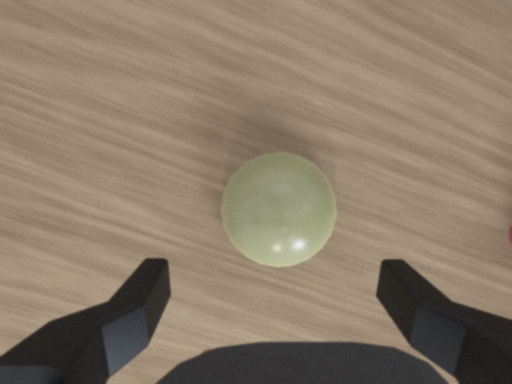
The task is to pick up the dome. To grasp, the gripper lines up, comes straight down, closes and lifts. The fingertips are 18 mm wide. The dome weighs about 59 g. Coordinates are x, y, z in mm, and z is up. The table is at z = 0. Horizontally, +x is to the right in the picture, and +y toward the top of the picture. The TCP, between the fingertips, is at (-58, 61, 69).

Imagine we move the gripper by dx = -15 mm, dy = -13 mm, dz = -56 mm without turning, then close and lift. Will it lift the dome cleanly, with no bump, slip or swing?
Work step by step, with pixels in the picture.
Open fingertips: (174, 242) and (310, 243)
Their height above the table: 13 mm
Way in: a finger hits the dome at (318, 242).
Answer: No.

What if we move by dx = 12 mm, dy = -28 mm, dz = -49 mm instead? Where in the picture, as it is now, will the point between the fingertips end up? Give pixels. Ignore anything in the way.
(287, 271)
